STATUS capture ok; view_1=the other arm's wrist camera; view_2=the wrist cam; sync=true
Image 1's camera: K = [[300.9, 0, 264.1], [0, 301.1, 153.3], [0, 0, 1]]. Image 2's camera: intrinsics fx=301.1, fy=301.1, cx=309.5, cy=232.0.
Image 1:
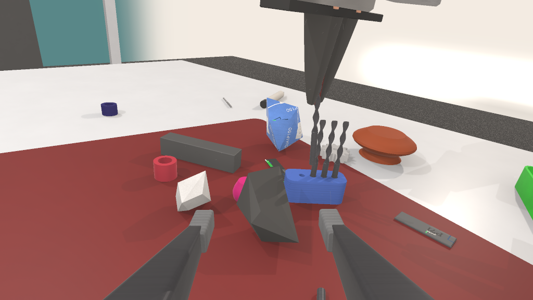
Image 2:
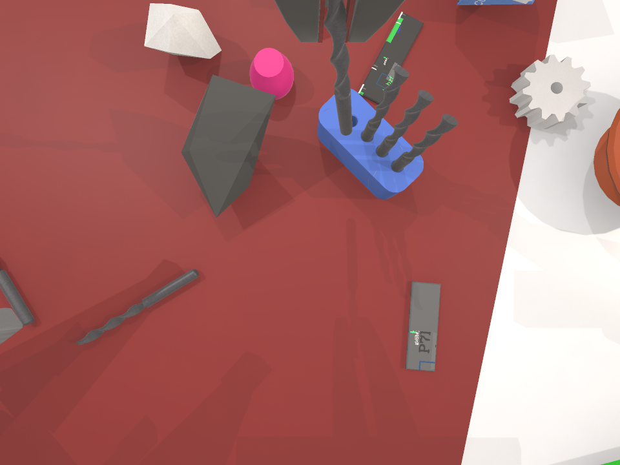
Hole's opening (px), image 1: (302, 175)
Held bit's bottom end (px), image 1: (312, 164)
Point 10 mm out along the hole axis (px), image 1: (303, 166)
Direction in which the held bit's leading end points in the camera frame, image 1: [0.02, 0.85, 0.52]
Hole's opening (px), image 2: (352, 120)
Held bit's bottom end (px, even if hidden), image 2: (346, 129)
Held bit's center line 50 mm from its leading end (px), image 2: (339, 63)
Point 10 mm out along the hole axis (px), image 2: (355, 112)
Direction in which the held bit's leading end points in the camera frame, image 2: [0.16, 0.04, 0.99]
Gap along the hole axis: 1.85 cm
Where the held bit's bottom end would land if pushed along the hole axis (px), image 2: (341, 143)
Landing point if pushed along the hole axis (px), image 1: (309, 181)
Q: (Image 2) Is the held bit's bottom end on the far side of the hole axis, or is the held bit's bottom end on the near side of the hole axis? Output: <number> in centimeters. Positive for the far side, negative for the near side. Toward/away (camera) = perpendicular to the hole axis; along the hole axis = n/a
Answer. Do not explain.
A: -1.28
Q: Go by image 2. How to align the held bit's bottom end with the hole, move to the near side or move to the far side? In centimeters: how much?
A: Far side, 1.28 cm
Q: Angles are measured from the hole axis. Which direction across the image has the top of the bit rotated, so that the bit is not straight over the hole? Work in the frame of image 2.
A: Left
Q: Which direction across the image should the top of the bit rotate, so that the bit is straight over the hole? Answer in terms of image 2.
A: Right
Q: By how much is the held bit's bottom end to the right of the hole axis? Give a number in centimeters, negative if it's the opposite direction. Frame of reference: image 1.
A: 0.76
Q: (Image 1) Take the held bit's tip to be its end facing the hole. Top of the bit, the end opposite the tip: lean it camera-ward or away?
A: Away
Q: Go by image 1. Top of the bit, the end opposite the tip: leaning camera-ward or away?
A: Camera-ward
